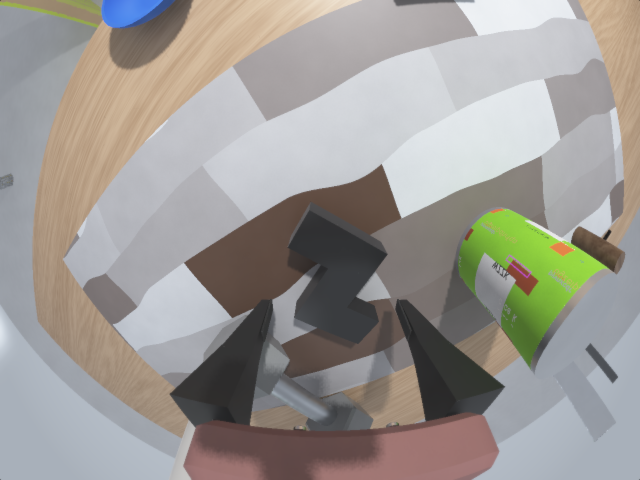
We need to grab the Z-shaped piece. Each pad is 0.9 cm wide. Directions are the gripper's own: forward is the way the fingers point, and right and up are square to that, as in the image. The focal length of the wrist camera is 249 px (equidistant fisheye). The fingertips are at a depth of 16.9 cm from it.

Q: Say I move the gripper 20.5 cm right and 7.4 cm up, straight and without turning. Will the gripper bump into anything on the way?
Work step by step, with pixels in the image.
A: Path of the gripper's tip: (335, 305) to (567, 216)
Height above the table: 2.2 cm to 2.2 cm
After 2.8 cm, a finger hits the can at (541, 354).
Answer: Yes
